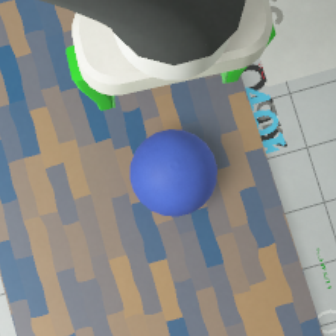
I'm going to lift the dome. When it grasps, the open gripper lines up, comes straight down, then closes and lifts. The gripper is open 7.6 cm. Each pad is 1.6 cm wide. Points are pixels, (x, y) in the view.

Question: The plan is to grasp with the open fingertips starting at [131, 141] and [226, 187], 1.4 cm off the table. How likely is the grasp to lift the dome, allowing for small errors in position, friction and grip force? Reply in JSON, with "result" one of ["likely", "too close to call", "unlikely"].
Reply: {"result": "too close to call"}
